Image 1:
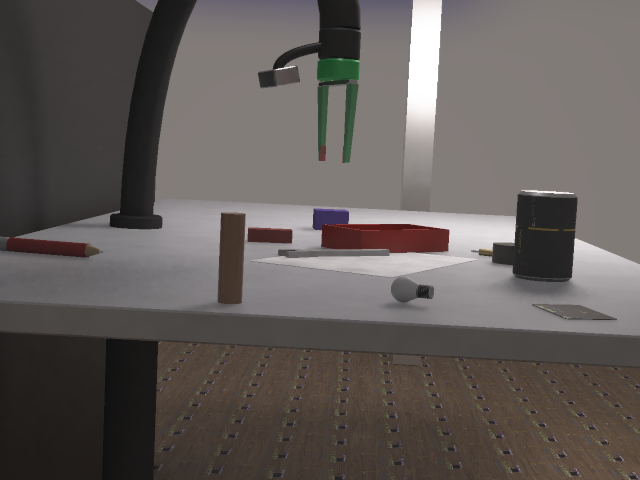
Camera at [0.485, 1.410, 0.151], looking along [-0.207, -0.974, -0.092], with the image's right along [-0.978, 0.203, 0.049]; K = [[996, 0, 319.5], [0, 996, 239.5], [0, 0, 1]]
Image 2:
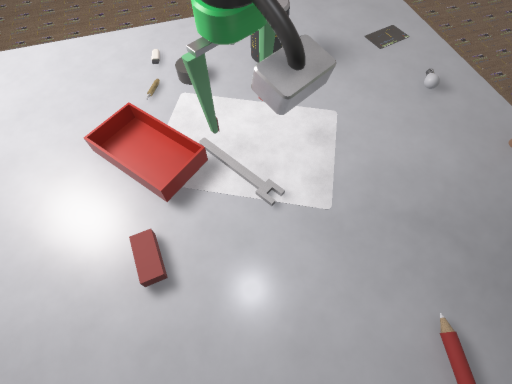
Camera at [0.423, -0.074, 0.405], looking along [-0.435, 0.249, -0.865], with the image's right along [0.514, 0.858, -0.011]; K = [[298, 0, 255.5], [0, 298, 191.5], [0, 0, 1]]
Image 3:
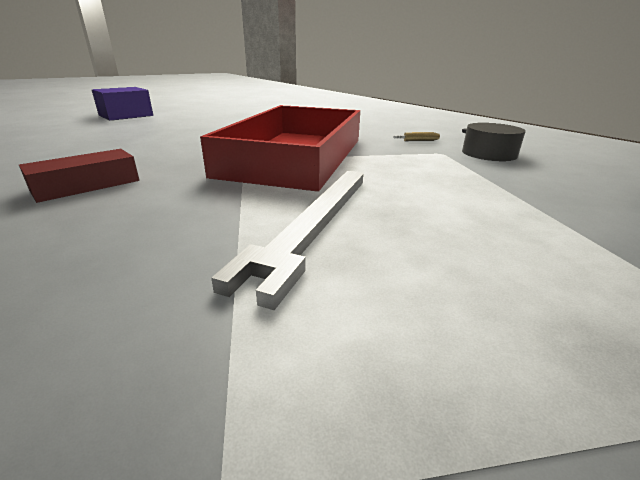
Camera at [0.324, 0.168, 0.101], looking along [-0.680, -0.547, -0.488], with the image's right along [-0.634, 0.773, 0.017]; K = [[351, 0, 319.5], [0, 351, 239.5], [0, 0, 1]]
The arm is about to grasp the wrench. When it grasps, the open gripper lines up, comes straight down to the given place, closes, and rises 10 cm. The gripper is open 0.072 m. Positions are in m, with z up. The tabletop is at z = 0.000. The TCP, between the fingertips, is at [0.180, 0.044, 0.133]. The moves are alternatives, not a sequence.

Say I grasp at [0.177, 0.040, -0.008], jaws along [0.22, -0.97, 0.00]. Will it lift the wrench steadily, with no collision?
No

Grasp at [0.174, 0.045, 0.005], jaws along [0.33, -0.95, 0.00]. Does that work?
Yes

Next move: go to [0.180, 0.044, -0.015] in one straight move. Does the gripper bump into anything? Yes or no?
Yes
